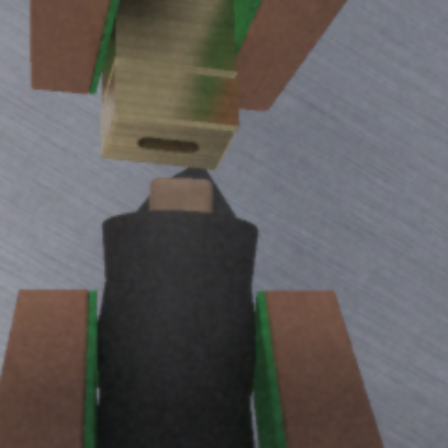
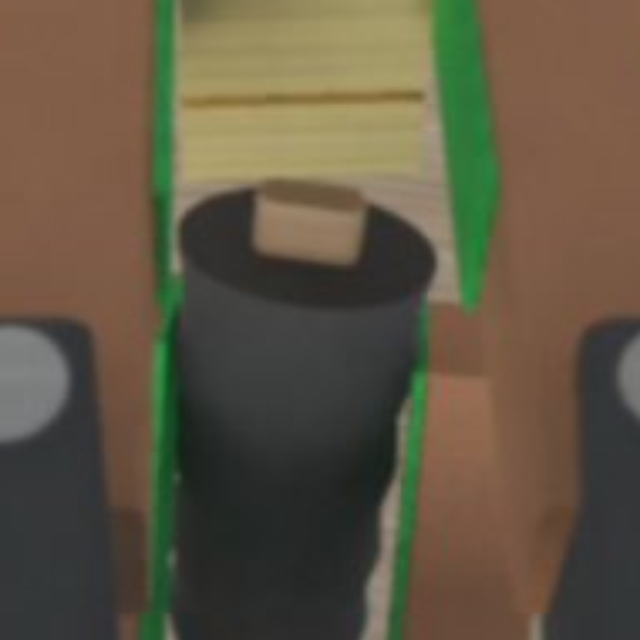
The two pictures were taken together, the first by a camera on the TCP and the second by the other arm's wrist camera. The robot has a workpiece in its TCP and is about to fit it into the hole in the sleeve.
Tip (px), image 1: [181, 182]
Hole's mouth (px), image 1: [168, 145]
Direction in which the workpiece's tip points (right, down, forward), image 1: [0.05, -0.95, 0.30]
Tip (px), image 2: [312, 195]
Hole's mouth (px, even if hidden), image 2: [294, 125]
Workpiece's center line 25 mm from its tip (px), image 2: [286, 423]
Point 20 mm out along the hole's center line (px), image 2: [285, 345]
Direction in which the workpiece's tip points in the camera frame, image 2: [0.03, -0.72, -0.69]
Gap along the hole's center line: 4.8 mm
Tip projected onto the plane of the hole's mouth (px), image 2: [315, 137]
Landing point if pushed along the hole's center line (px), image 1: [180, 141]

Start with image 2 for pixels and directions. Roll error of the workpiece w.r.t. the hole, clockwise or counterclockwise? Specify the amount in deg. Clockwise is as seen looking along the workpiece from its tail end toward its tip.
11° counterclockwise

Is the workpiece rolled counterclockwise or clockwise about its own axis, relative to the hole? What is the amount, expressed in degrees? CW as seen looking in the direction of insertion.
11° counterclockwise

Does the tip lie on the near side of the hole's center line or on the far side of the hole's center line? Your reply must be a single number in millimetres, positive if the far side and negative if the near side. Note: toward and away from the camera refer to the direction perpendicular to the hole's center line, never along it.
-0.9

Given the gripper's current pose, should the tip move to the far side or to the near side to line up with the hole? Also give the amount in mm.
0.9 mm to the far side

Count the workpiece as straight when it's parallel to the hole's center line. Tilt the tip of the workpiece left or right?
Left

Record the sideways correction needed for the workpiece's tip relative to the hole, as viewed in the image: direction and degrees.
Left, 2°

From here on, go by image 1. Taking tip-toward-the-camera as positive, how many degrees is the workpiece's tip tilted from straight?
4 degrees

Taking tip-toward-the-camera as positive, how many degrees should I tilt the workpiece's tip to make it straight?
-4 degrees
